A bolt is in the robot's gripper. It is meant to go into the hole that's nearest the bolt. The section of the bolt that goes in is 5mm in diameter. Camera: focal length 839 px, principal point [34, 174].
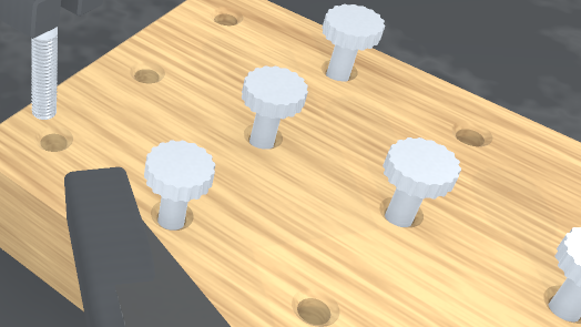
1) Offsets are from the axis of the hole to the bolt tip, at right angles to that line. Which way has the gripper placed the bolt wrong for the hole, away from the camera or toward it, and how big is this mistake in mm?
Away from the camera, 1.5 mm.
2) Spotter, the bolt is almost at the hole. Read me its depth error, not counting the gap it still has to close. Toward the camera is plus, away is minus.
-1.5 mm
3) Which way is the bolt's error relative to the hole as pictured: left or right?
Left
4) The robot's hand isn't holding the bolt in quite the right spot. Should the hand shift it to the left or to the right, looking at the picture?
It should shift it to the right.
